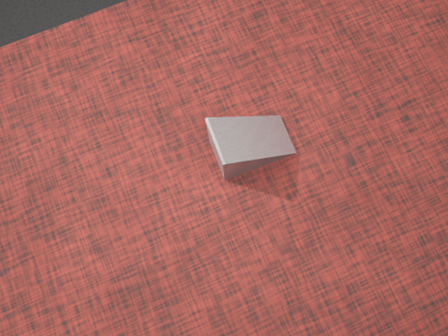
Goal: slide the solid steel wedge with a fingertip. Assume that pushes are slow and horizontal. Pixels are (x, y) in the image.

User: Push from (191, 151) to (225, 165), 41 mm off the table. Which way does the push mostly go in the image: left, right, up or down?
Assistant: right

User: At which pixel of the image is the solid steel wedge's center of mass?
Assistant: (242, 145)

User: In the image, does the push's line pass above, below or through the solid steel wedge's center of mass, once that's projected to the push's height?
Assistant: Below it

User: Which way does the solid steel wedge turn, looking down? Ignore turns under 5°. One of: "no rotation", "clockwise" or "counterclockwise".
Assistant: counterclockwise
